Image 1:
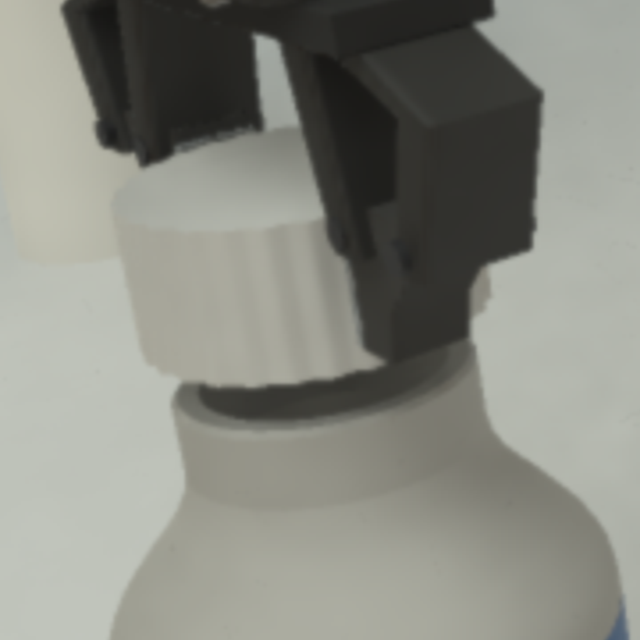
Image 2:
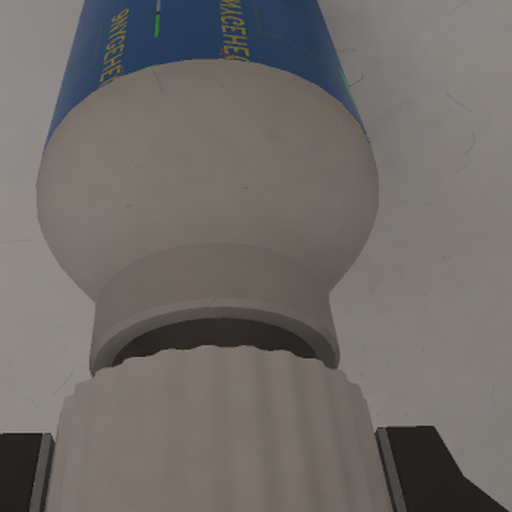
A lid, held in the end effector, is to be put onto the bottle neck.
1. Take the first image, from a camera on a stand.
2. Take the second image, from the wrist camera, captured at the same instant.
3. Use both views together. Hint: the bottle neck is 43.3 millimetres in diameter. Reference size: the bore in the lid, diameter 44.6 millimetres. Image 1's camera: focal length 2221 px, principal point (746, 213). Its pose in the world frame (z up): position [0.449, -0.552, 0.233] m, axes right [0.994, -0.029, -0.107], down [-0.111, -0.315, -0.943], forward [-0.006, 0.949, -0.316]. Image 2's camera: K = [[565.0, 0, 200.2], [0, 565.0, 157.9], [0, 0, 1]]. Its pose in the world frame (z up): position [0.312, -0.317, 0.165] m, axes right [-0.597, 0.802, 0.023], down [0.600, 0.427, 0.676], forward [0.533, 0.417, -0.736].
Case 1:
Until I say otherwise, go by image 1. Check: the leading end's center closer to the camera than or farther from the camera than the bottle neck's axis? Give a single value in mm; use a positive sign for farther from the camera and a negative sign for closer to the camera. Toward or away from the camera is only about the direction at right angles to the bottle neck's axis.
-0.4

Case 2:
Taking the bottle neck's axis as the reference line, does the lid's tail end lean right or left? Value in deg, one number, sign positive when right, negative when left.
0

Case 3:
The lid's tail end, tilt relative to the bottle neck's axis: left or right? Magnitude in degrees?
0 degrees

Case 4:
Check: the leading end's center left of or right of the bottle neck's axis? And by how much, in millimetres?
Right, 0.5 mm
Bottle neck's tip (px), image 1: (324, 369)
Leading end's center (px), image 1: (318, 316)
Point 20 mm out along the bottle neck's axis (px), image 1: (300, 237)
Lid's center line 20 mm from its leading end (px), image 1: (294, 182)
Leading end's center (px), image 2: (213, 422)
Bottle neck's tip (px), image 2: (214, 373)
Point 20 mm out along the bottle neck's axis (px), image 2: (220, 504)
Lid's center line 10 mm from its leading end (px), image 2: (216, 490)
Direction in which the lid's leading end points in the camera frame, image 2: [-0.02, -0.68, 0.74]
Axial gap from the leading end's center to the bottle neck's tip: 8.1 mm
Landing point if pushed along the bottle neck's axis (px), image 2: (211, 374)
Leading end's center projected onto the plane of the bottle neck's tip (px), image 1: (327, 369)
